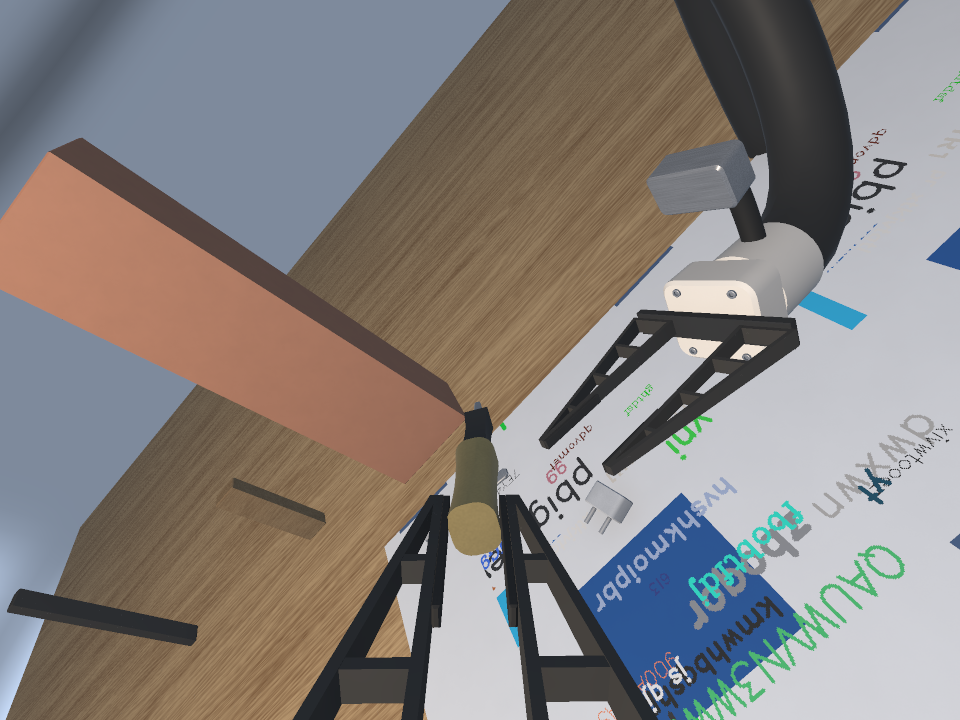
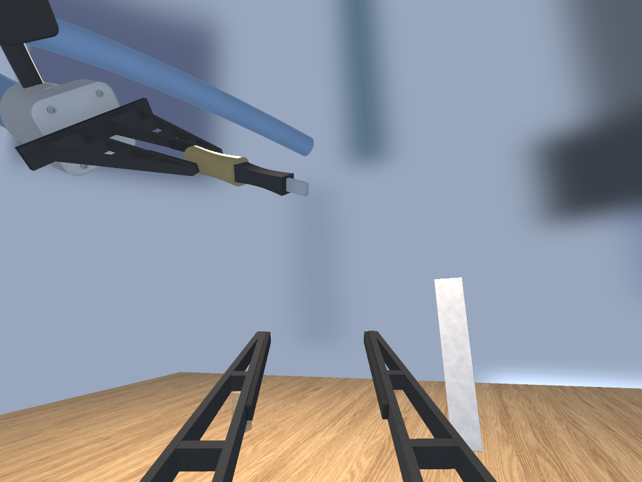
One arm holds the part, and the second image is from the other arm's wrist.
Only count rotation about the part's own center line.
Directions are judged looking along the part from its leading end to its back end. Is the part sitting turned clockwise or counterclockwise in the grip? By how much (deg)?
15° clockwise

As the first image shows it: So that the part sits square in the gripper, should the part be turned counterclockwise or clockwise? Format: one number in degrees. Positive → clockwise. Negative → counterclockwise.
15

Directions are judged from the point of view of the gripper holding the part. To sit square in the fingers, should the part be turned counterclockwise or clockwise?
Clockwise
